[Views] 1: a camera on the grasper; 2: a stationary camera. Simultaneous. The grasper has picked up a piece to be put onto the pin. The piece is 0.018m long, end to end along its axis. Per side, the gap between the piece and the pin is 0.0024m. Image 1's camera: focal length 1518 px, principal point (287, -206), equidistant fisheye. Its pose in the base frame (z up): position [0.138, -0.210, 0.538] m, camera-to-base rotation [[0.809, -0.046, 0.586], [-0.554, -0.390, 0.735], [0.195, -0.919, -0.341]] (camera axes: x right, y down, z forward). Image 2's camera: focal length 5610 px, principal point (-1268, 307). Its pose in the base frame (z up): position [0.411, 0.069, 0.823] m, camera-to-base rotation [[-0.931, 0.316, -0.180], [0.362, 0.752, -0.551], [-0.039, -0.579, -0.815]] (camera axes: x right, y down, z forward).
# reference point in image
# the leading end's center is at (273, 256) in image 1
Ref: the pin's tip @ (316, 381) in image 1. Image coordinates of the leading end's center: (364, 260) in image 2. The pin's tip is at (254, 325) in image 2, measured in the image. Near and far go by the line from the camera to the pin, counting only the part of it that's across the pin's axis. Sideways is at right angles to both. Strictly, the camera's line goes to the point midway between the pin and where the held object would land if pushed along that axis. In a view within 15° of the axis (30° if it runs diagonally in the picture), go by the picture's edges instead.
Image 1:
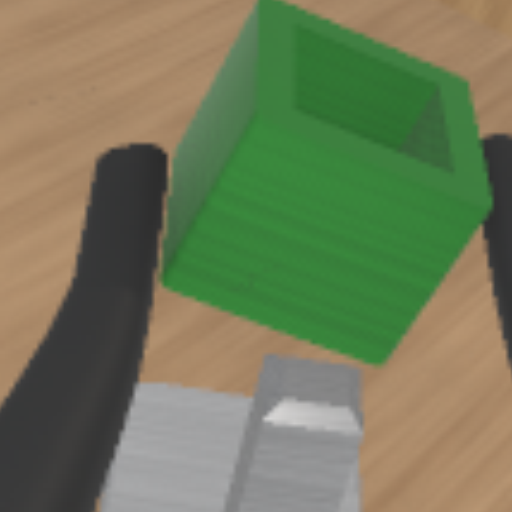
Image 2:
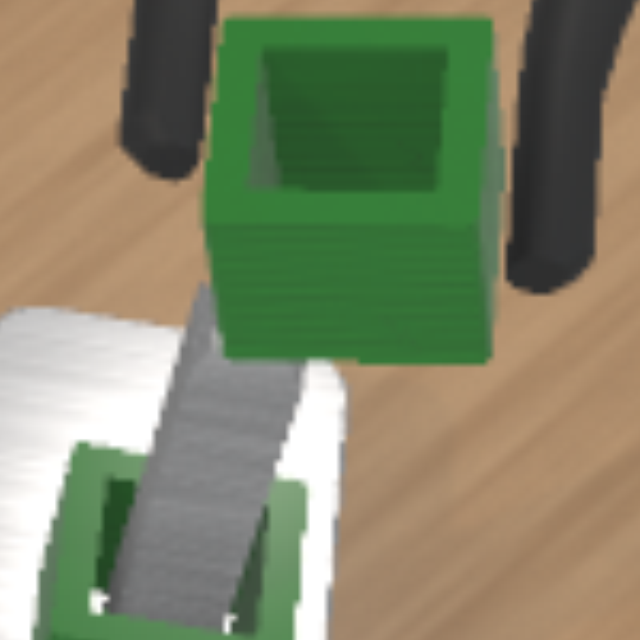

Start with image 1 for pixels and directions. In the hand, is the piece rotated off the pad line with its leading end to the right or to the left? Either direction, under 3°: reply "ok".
Left
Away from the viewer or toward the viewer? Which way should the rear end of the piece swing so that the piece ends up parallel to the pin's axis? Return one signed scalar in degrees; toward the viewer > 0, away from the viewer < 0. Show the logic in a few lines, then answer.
If it were straight, the piece would be seen about 53° from end-on
It's seen about 57° from end-on
Its rear end leans 57 - 53 = 4° away from the viewer, so its leading end points toward the viewer
Answer: 4
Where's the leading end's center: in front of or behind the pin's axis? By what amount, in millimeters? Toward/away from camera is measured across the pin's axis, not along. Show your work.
Image 1: leading end at (273, 256), pin at (316, 381)
Image 2: leading end at (364, 260), pin at (254, 325)
Let g be the gap along the axis, d the offset away from image 1's camera, and s the offset to the right in image 1
s ≈ -6.5 mm
In image 1 it looks 9.5 mm out along the axis: 0.75 g + 0.66 d + 0.02 s = 9.5
In image 2 it looks 7.4 mm out along the axis: 0.6 g - 0.8 d + 0.01 s = 7.4
Solving: g = 12.7 mm, d = 0.2 mm
Answer: 0.2 mm behind
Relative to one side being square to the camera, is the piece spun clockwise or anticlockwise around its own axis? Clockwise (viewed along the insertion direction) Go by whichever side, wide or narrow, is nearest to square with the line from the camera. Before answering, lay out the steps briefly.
Across its leading end, its midline runs from (165, 214) to (378, 296)
Square to the camera, that would run from (173, 195) to (375, 316)
So it's rolled about 18° anticlockwise
Answer: Anticlockwise
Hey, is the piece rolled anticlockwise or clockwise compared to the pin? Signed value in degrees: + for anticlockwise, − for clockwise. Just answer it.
0
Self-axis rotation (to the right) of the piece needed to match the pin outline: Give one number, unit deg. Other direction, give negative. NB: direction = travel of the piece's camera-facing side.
0
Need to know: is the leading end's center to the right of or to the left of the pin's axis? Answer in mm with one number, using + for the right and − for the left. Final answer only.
-6.5
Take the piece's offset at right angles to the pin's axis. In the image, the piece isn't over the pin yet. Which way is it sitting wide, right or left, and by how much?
Left, 6.5 mm
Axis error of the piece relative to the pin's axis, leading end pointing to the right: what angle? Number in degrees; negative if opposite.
-14
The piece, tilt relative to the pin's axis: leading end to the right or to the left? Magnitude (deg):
14° left
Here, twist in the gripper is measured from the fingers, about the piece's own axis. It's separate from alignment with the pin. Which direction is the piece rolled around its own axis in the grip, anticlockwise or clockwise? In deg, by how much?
0°
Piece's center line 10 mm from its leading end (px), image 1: (325, 171)
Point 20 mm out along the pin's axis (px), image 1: (365, 209)
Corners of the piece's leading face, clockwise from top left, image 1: (173, 149), (373, 228), (384, 371), (156, 287)
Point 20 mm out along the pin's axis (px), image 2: (300, 178)
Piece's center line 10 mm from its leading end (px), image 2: (355, 183)
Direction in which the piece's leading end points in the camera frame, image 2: [0.29, 0.59, 0.75]
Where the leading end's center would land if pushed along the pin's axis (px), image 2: (333, 351)
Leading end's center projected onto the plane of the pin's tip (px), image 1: (247, 361)
